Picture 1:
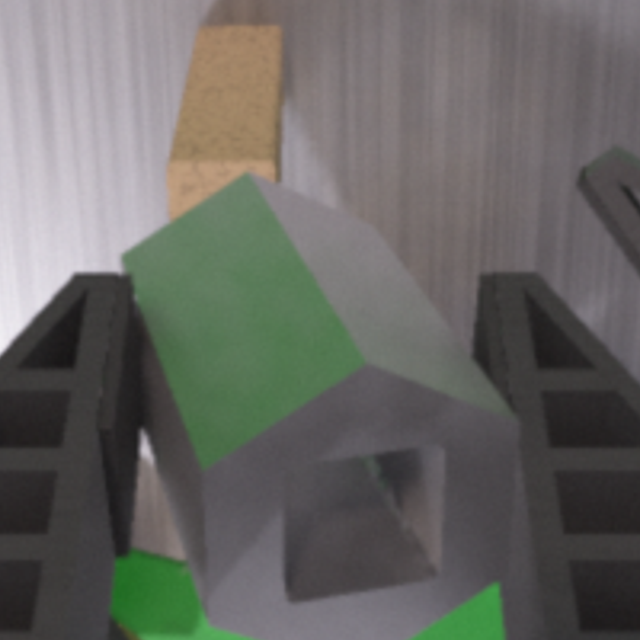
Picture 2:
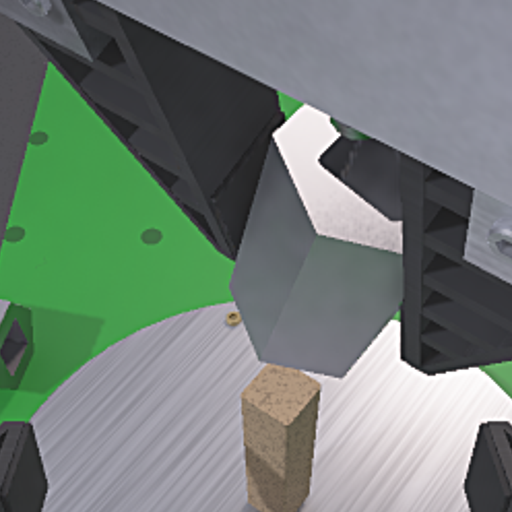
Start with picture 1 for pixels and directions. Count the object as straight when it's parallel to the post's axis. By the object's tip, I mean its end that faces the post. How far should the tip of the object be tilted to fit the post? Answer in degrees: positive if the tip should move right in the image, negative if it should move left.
+15°

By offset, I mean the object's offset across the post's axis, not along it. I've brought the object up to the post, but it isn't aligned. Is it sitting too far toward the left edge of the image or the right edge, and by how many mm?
The right edge, 3.9 mm

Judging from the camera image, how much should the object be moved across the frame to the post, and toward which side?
3.9 mm toward the left

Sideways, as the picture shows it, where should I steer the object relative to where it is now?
Further left

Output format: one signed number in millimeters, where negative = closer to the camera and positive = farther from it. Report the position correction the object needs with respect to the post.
2.7

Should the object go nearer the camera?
No

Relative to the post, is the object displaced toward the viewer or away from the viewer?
Toward the viewer
